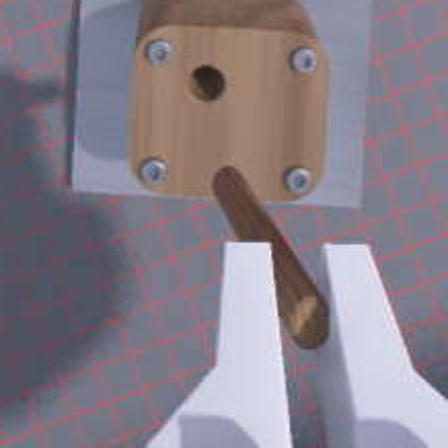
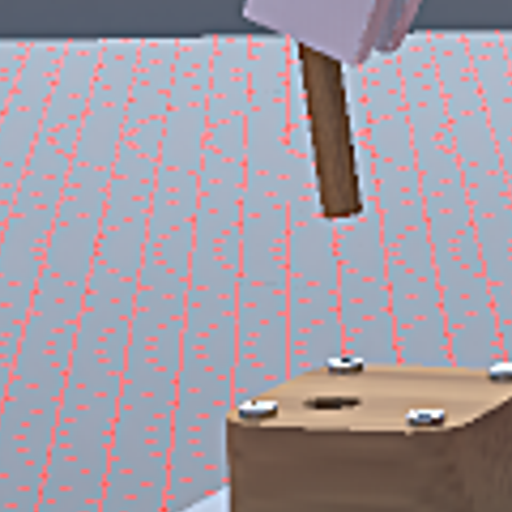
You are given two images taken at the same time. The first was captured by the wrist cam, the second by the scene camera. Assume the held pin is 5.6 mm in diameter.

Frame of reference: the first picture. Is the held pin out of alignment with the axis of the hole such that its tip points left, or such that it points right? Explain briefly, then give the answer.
Tip at [227, 183]
30 mm back along its center line: [293, 293]
If it were straight, that would be at [245, 346]
The difference has a component of 53.3 px right
At about 7.83 px/mm, that's 53.3 / 7.83 = 6.8 mm
Its back end leans asin(6.8 / 30) = 13° that way, so its tip points left
=> left
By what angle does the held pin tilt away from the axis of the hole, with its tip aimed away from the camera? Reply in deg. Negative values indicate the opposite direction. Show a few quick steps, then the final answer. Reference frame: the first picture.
Tip at [227, 183]
30 mm back along its center line: [293, 293]
If it were straight, that would be at [245, 346]
The difference has a component of 40.3 px towards the camera
At about 7.79 px/mm, that's 40.3 / 7.79 = 5.2 mm
Its back end leans asin(5.2 / 30) = 10° that way, so its tip points away from the camera
=> 10
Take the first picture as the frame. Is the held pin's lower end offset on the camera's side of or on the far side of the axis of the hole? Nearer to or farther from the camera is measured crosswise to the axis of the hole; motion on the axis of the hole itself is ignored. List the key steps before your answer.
The first picture: tip at [227, 183], hole at [206, 85]
The second picture: tip at [343, 216], hole at [332, 402]
Let g be the gap along the axis, d the offset away from the first picture's camera, and s the offset to the right in the first picture
s ≈ 2.1 mm
In the first picture it looks 14.8 mm out along the axis: 0.48 g + 0.87 d - 0.01 s = 14.8
In the second picture it looks 27.1 mm out along the axis: 0.97 g - 0.06 d + 0.21 s = 27.1
Solving: g = 27.6 mm, d = 1.8 mm
=> far side
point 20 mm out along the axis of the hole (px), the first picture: [211, 145]
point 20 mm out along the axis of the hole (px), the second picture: [328, 268]
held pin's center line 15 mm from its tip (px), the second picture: [328, 115]
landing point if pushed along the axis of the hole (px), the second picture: [348, 399]
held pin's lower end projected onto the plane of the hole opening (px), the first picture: [217, 92]
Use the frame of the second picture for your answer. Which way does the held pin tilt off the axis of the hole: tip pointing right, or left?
right
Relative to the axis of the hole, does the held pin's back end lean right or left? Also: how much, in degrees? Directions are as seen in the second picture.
6° left
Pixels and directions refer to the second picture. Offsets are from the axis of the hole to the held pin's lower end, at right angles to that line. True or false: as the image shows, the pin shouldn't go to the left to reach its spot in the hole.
False
